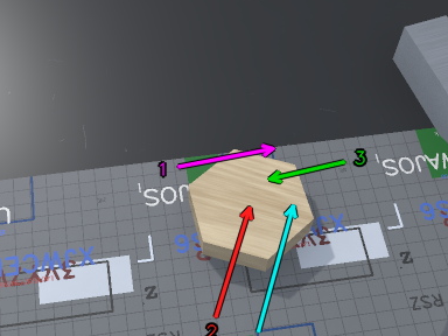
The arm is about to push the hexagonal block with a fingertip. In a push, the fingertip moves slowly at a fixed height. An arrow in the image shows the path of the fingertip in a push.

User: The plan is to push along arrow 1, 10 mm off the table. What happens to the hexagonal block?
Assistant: It slides, and turns clockwise by about 20° (seen from above).
